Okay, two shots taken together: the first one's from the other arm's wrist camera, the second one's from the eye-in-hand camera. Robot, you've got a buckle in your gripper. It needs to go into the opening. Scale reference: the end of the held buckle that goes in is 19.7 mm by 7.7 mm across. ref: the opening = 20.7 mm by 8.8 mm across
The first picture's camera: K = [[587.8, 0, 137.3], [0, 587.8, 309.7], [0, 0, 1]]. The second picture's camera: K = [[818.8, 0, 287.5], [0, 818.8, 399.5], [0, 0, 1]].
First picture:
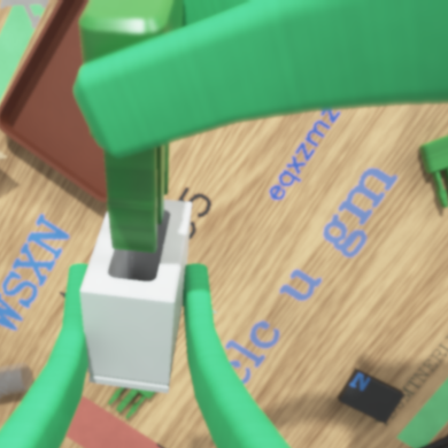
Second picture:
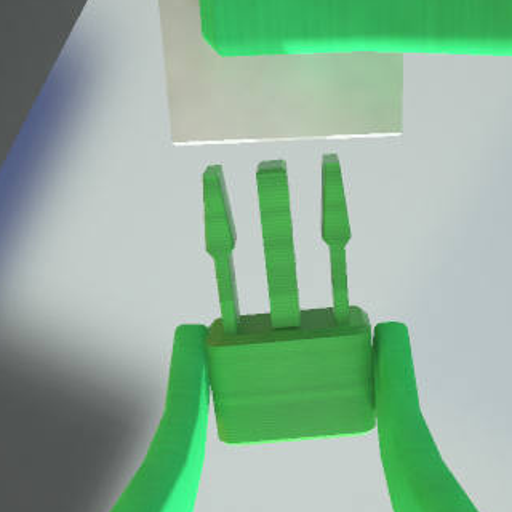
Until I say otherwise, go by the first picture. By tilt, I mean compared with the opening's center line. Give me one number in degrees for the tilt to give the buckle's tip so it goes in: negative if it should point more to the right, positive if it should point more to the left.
+1.5°
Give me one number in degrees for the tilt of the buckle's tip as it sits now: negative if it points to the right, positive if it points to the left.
-1.5°
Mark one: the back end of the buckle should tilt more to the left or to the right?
right
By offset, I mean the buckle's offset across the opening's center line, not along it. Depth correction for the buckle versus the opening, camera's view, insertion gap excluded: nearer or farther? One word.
nearer
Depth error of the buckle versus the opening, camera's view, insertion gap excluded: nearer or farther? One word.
farther
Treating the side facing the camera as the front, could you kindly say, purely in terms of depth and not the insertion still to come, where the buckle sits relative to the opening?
Behind it
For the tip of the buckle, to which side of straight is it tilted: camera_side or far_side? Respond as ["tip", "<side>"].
["tip", "far_side"]
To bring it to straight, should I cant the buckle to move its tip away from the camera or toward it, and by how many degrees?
Tip toward the camera, 2.7°
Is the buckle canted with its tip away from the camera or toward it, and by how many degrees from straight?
Tip away from the camera, 2.7°
